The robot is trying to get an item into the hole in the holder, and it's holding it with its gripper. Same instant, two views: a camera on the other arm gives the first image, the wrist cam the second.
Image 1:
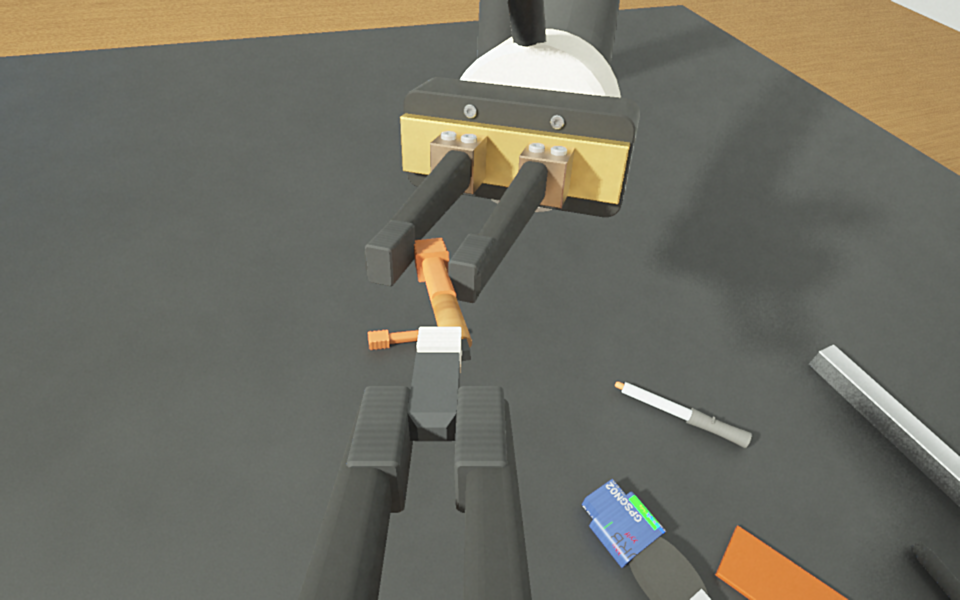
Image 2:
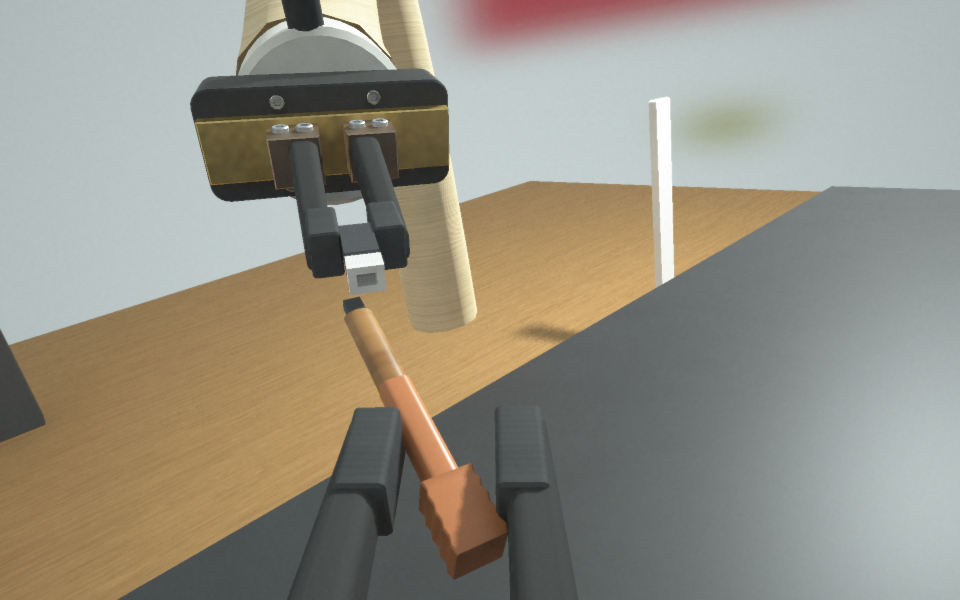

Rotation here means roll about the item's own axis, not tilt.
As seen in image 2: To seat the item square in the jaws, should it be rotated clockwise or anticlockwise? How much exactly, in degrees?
Anticlockwise, 8°
